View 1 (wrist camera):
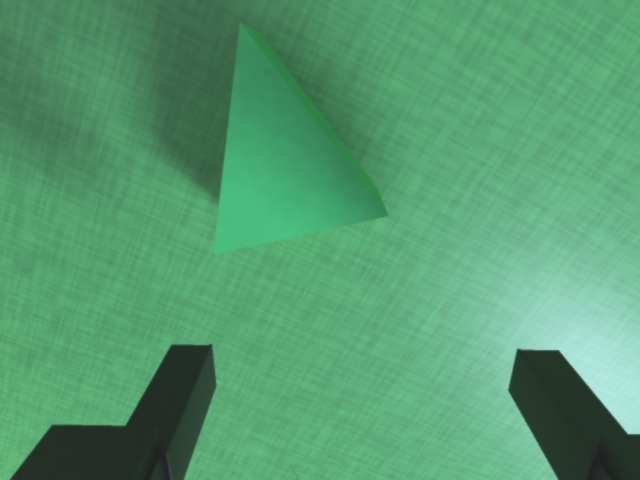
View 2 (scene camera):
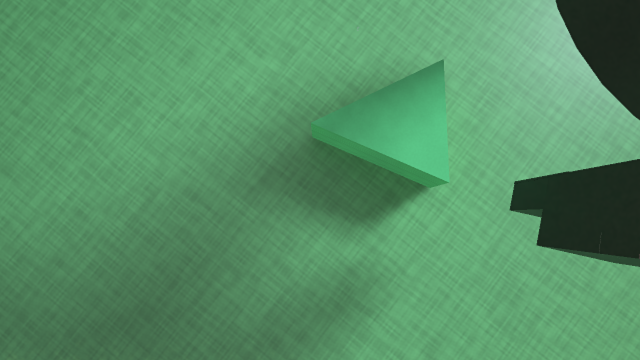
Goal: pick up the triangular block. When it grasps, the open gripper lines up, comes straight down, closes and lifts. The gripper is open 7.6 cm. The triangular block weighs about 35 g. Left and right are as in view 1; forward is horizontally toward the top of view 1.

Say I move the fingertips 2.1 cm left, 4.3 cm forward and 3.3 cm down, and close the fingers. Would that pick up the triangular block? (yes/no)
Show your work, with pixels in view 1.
Open fingertips: [155, 170] and [417, 173]
Their height above the table: 1.5 cm
Way in: clear.
The fingers overlap it by 1.5 cm from their tips.
Width at the pads: 4.1 cm
Once gripped, the pads press on it about 25° from head-on.
Weight: about 35 g
Center of mass: [286, 161], 0.5 cm horizontally from the middle of where it's gripped
The pads can hold that.
Answer: yes

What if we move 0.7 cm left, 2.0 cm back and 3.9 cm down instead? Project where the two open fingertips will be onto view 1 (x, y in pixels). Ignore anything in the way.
[227, 340] and [439, 343]
